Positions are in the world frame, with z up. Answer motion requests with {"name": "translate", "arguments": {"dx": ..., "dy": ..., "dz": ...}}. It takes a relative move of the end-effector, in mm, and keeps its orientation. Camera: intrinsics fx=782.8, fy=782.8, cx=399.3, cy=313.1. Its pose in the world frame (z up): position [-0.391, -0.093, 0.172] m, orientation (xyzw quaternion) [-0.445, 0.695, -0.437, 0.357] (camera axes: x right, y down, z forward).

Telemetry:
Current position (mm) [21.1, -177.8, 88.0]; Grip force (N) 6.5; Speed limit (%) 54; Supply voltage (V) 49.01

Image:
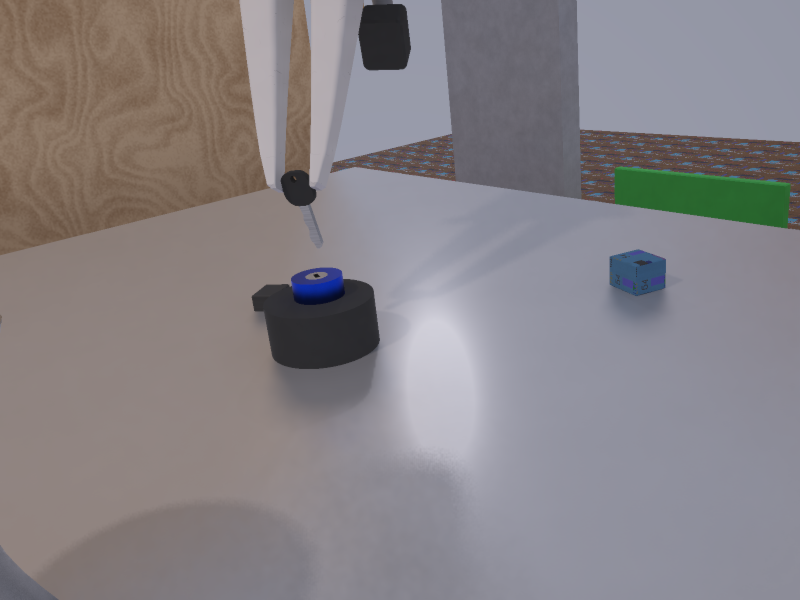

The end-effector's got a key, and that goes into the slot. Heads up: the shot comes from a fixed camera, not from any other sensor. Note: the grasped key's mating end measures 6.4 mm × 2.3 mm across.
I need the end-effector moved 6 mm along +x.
{"name": "translate", "arguments": {"dx": 6.0, "dy": 0.0, "dz": 0.0}}
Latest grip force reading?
6.5 N
